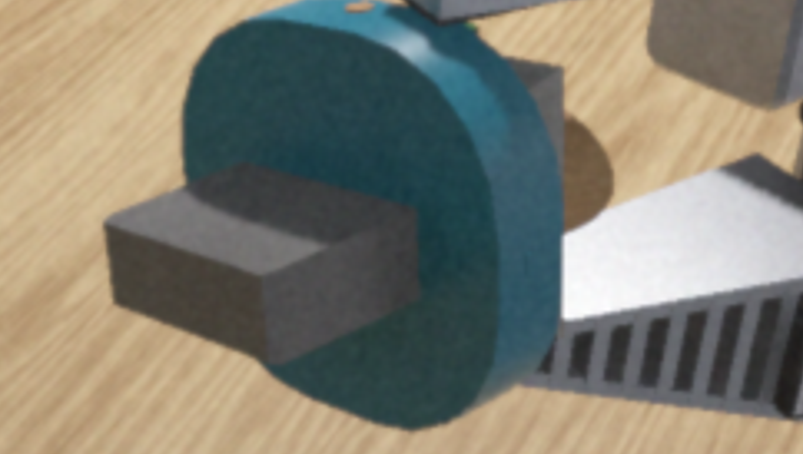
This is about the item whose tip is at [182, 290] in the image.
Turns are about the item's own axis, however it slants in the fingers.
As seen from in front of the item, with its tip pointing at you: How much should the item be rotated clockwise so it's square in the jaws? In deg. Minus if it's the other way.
11

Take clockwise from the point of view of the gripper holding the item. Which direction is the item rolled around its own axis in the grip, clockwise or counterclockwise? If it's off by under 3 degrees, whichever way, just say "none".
Clockwise
